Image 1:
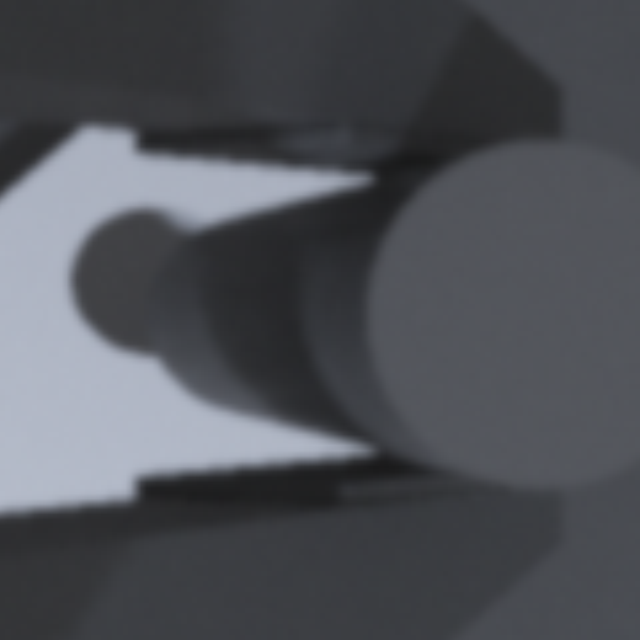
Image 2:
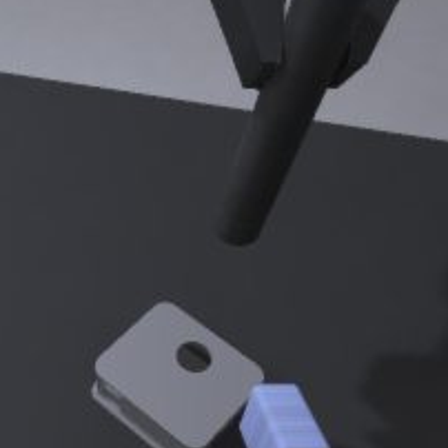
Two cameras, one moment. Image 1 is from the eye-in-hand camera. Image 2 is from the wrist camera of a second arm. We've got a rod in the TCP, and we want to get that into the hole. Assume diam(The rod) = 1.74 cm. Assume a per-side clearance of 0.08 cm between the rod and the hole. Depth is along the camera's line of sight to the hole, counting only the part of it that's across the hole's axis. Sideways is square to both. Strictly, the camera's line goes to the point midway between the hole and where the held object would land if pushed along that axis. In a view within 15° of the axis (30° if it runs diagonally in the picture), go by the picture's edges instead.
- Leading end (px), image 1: (260, 314)
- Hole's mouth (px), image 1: (157, 281)
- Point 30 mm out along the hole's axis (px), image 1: (192, 277)
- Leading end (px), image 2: (236, 228)
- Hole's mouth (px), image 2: (194, 356)
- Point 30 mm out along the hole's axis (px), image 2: (209, 322)
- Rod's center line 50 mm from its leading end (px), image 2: (290, 94)
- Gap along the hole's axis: 8.56 cm
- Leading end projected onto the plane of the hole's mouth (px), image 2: (185, 353)
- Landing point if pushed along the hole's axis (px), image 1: (136, 314)
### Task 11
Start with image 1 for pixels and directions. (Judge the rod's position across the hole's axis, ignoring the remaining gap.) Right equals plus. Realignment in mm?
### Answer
2.2 mm
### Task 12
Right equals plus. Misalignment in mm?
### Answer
-2.2 mm
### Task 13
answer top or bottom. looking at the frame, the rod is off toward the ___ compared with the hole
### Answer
bottom
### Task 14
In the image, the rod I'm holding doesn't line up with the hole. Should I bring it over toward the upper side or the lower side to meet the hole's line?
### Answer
upper
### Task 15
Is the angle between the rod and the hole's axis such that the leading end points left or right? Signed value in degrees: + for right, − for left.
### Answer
0.0
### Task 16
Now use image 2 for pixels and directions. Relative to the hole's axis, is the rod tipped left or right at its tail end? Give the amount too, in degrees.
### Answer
0.0°
